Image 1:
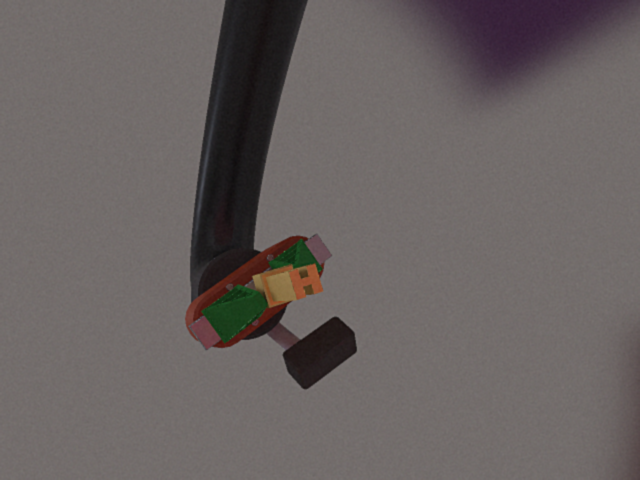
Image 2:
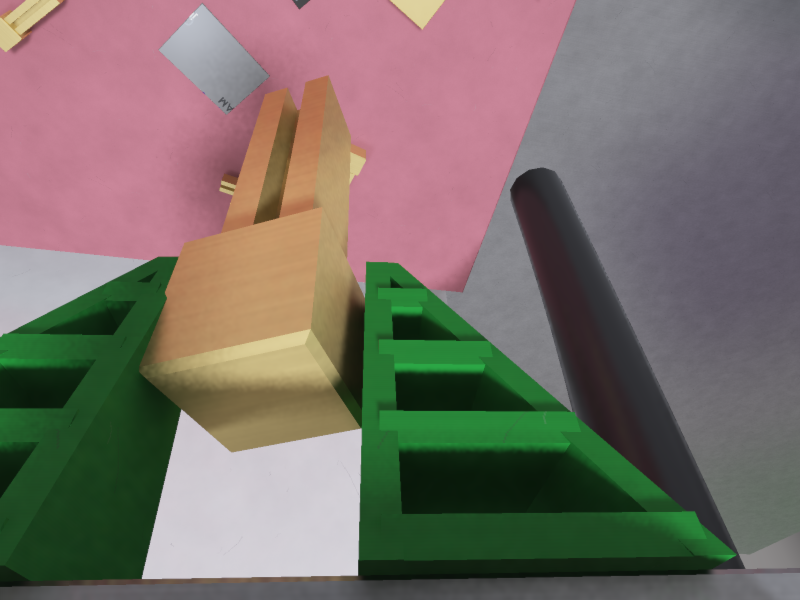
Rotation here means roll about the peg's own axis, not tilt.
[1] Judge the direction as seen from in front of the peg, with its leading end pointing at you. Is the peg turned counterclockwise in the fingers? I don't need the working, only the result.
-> no

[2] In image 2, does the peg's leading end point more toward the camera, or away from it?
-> away

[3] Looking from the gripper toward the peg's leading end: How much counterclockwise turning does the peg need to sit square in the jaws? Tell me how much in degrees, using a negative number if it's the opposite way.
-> -19

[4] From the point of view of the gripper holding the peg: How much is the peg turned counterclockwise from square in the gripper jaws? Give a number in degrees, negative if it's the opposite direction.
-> 19
